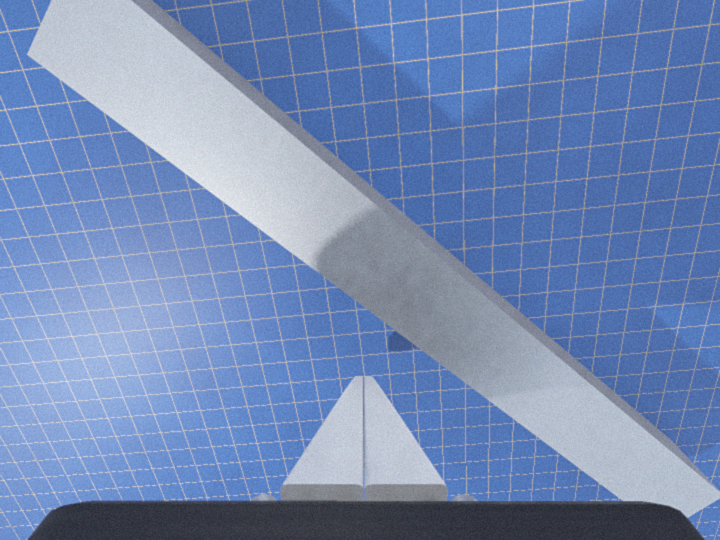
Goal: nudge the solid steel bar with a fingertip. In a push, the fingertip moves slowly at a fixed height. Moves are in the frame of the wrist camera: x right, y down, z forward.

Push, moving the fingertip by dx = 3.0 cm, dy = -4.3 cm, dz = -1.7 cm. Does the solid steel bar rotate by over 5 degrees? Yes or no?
Yes

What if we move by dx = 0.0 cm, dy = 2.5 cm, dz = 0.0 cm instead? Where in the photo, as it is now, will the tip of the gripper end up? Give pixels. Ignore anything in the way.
(363, 462)

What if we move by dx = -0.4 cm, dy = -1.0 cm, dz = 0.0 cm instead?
(349, 350)
